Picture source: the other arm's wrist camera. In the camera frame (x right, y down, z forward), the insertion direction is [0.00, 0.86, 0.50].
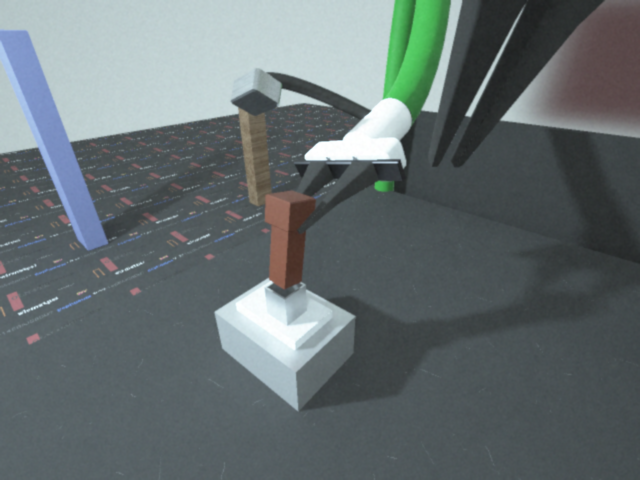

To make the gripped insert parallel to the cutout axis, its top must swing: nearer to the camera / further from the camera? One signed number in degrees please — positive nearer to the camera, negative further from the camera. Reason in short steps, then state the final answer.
If it were straight, the gripped insert would be seen about 53° from end-on
It's seen about 61° from end-on
Its top leans 61 - 53 = 8° further from the camera, so its bottom points nearer to the camera
=> +8

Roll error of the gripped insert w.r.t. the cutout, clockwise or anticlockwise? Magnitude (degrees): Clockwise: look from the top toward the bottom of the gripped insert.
3° clockwise

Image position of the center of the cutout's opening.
(285, 286)

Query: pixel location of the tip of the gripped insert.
(285, 281)

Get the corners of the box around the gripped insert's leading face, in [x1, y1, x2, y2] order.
[269, 273, 301, 289]

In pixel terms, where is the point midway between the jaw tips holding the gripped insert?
(285, 229)

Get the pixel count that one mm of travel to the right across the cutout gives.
1.1

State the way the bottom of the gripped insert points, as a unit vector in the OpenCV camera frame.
[-0.10, 0.92, 0.37]

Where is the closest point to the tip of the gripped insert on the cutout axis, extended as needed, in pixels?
(284, 281)

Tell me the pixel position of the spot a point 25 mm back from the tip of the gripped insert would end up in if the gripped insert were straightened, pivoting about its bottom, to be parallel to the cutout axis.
(283, 258)

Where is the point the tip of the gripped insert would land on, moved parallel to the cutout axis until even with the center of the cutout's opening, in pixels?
(285, 285)

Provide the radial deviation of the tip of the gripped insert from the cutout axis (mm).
0.6
